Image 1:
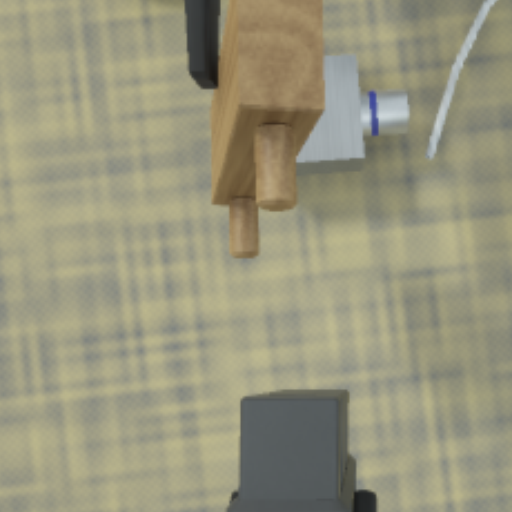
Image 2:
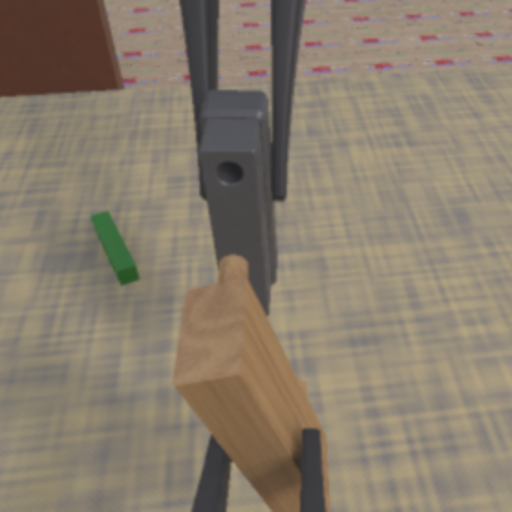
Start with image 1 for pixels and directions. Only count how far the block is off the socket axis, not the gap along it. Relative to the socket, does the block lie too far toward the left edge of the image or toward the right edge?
It lies too far toward the left edge.
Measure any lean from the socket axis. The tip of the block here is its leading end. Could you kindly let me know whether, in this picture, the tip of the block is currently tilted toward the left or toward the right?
The tip is tilted toward the right.
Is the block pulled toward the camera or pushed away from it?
pushed
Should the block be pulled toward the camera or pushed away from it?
pulled
